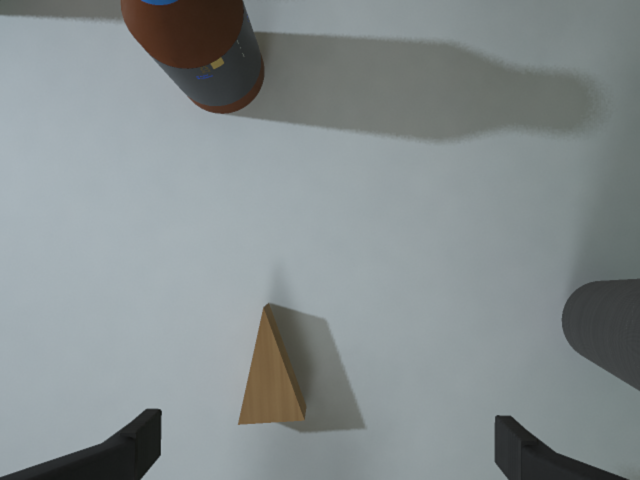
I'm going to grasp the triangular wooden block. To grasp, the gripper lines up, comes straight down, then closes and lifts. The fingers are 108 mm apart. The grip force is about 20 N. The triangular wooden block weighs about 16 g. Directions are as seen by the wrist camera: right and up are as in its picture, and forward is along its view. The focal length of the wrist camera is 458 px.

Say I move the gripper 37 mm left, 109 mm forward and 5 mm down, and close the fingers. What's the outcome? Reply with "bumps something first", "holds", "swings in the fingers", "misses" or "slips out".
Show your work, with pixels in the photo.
Open fingertips: (163, 359) and (354, 362)
Their height above the table: 18 mm
Way in: clear.
The fingers overlap it by 5 mm from their tips.
Width at the pads: 21 mm
Once gripped, the pads press on it about 15° from head-on.
Weight: about 16 g
Center of mass: (271, 378), 11 mm horizontally from the middle of where it's gripped
The pads can hold that.
Answer: holds

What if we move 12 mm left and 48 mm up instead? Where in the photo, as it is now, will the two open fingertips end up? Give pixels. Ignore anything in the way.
(125, 286) and (457, 291)
